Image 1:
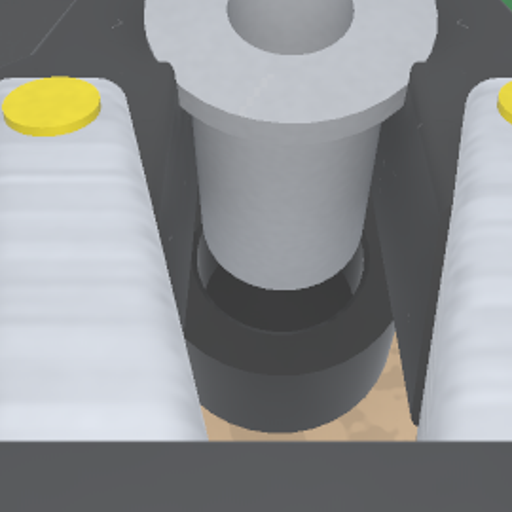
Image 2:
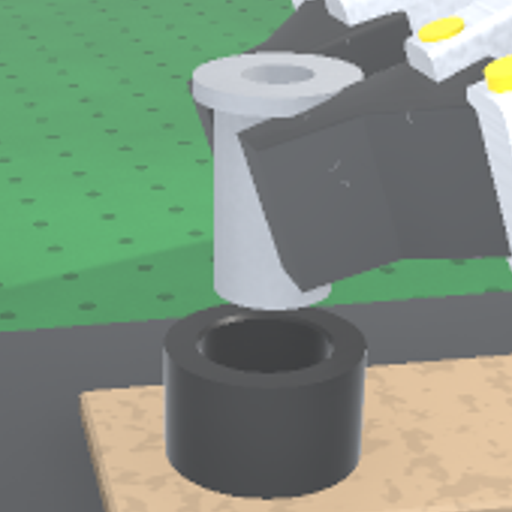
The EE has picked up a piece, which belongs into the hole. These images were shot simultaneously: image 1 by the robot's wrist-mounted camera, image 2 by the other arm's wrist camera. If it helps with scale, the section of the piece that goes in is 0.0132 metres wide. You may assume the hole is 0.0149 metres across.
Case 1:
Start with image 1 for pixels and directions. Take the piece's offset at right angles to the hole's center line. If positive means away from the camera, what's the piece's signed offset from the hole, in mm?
-0.7 mm

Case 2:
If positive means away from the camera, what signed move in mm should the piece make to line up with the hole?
+0.7 mm
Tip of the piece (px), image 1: (282, 218)
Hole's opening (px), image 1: (280, 252)
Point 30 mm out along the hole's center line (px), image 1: (289, 11)
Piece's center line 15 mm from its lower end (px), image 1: (286, 102)
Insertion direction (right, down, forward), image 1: [0.00, 0.59, 0.81]
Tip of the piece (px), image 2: (272, 285)
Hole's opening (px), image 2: (264, 341)
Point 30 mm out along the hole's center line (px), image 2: (271, 83)
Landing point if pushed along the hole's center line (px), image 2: (271, 340)
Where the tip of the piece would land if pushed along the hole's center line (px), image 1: (280, 259)

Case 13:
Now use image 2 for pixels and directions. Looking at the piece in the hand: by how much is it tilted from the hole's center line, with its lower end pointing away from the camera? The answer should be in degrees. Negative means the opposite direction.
0
